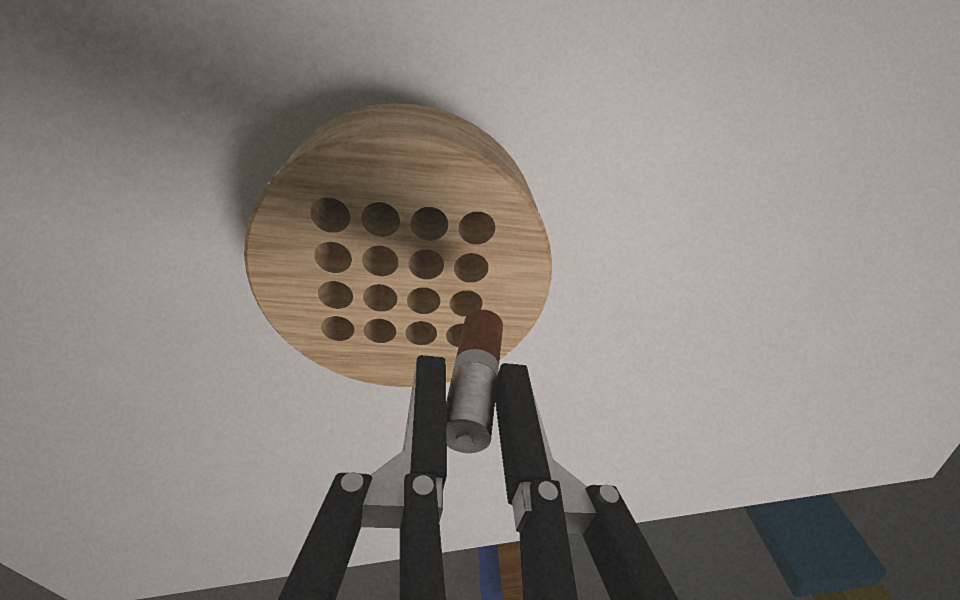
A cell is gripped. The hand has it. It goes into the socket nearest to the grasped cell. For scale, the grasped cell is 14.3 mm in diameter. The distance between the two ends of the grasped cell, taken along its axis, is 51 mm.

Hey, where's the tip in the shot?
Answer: [483, 324]
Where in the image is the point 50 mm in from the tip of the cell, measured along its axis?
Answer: [464, 437]
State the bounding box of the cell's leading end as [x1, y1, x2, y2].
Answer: [464, 308, 503, 339]
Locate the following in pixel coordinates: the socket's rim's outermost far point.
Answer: [472, 282]
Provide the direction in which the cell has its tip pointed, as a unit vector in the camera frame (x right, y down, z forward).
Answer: [0.11, -0.57, 0.82]
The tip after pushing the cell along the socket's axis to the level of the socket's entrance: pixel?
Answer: [477, 271]
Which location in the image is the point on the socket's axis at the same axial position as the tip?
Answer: [476, 321]
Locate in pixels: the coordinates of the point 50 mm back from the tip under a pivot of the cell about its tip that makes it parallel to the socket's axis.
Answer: [497, 441]
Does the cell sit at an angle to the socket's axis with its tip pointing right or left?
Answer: right
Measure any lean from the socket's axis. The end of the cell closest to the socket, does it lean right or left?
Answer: It leans right.
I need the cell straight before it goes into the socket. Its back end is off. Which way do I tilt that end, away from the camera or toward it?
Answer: Away from the camera.
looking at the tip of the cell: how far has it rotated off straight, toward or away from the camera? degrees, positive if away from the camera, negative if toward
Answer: +3°
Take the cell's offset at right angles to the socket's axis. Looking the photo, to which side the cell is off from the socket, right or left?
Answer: Right
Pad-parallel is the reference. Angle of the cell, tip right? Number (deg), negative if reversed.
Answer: 10
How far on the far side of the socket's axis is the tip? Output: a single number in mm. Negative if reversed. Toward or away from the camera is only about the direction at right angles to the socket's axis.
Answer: 1.8
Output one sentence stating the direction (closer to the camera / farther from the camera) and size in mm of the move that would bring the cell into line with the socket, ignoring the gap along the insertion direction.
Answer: Move it 1.8 mm closer to the camera.
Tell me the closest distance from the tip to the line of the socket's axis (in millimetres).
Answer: 3.0 mm
